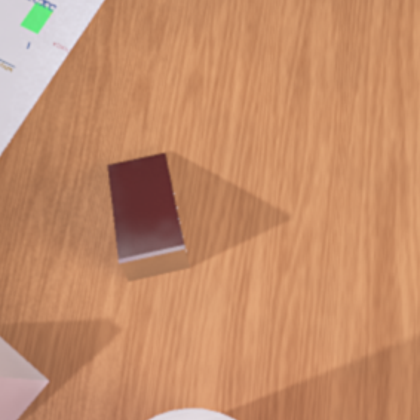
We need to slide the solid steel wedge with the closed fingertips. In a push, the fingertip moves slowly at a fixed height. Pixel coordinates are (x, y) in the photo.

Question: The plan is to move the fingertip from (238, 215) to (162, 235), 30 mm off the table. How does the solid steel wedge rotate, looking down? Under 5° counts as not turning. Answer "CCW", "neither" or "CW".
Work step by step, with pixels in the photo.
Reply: In the photo, it goes mostly left.
The center of mass is at (148, 225). Projected to the push's height, it's at (146, 218).
The push's line passes below the center of mass.
Pushing left, below the center of mass, turns it clockwise.
Answer: CW
